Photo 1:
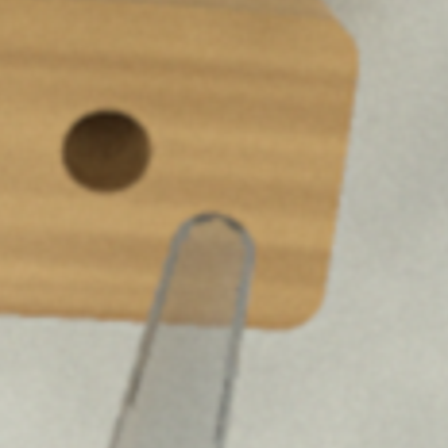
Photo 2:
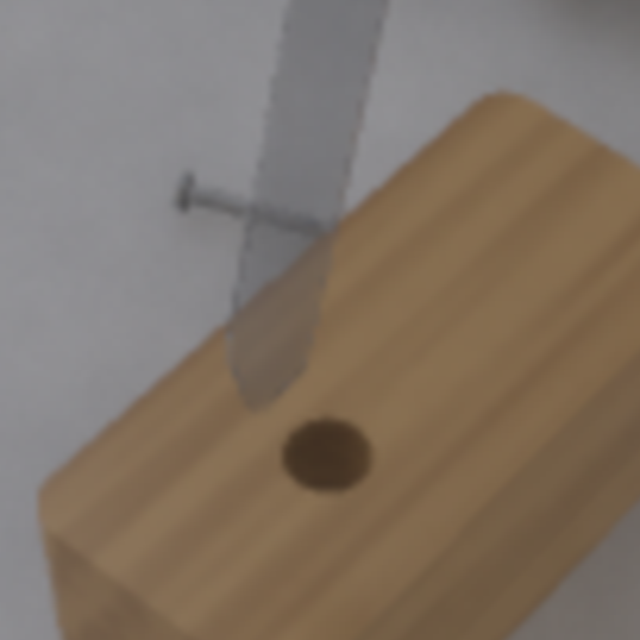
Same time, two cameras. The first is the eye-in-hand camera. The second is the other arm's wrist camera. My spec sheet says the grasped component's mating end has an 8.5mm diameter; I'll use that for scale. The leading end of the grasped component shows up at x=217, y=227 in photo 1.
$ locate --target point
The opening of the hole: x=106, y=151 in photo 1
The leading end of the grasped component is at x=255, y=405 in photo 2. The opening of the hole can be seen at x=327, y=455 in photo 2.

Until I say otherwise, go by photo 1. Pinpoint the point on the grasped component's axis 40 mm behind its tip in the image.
x=181, y=388

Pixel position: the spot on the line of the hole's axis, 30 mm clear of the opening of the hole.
x=127, y=255

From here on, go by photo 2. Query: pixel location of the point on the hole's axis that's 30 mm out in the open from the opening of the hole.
x=328, y=282

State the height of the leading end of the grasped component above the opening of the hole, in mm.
19 mm

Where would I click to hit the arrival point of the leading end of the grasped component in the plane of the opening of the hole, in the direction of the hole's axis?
x=259, y=508

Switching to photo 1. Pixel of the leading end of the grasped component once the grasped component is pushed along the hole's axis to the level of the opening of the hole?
x=196, y=166

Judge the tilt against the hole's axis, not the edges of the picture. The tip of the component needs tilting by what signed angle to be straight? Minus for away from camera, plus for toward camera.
+6°

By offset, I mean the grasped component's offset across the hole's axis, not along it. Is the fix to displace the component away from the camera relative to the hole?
No

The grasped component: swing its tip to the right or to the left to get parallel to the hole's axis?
left

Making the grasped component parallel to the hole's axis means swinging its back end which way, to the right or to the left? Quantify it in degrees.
right, 10°
